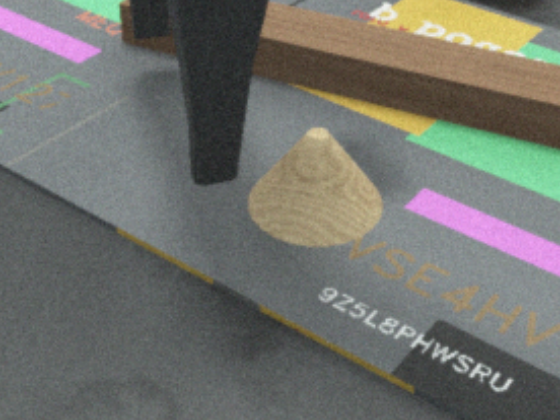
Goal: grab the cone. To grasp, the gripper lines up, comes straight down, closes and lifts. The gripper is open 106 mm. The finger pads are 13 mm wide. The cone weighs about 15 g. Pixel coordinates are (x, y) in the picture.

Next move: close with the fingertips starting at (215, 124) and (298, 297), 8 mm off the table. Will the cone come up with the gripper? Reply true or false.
false
